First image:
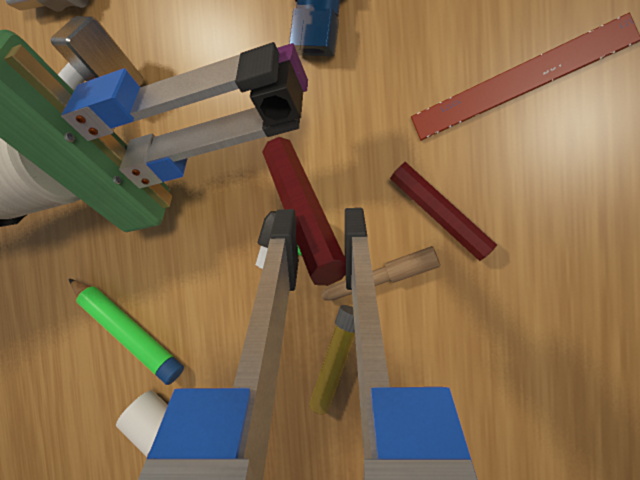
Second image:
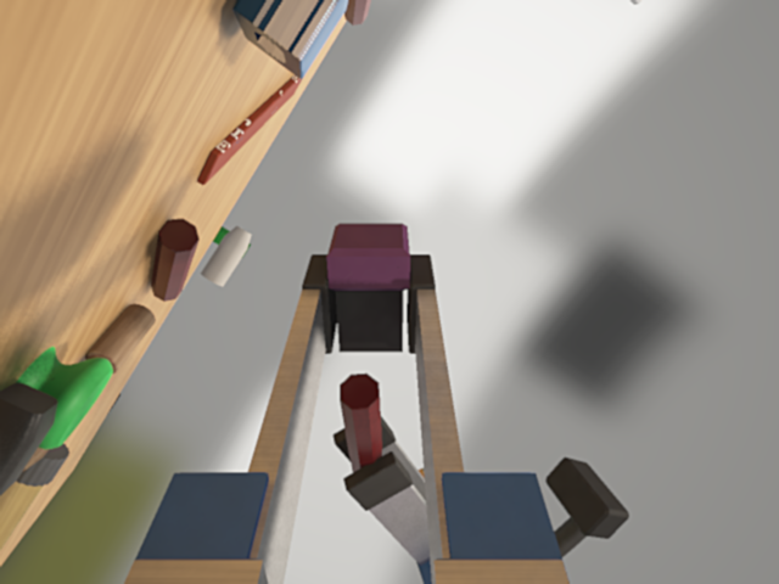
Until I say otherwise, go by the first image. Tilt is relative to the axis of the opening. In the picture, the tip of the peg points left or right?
left

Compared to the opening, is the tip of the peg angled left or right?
Left.

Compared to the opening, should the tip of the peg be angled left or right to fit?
Right.

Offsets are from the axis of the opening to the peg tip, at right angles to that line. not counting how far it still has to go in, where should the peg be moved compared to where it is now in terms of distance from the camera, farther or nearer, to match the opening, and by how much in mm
nearer, 3.4 mm

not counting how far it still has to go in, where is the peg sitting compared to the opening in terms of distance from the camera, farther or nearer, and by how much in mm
farther, 3.4 mm

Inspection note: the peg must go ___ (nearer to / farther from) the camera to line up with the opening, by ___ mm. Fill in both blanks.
Nearer to, 3.4 mm

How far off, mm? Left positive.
-3.5 mm

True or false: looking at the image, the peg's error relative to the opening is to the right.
True

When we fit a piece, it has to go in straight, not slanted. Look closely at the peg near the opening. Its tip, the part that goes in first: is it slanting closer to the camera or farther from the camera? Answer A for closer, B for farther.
B

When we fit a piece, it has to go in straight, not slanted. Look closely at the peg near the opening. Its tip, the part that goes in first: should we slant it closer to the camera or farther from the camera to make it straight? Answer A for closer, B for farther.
A

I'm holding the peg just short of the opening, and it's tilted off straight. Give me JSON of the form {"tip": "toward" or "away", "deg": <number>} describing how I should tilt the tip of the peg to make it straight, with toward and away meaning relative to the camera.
{"tip": "toward", "deg": 11.2}
